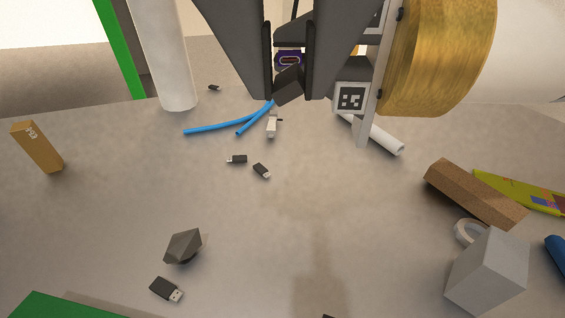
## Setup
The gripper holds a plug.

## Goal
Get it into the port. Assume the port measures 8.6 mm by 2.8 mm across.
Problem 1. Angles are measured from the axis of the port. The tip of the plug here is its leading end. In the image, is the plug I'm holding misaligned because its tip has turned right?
Yes

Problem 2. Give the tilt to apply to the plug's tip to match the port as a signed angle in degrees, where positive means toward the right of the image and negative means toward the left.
-2°

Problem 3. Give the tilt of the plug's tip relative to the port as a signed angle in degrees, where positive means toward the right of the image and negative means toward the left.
+2°

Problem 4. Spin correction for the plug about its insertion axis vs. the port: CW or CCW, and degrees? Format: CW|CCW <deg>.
CW 31

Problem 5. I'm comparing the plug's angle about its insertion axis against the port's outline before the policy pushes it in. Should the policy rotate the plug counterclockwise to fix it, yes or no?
No.

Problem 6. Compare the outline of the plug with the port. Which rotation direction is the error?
Counterclockwise

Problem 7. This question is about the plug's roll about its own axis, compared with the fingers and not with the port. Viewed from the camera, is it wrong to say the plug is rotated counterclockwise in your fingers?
No

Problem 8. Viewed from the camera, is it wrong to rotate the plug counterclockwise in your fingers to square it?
Yes

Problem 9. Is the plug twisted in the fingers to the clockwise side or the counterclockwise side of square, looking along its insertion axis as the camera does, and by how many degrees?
the counterclockwise side, 31 degrees
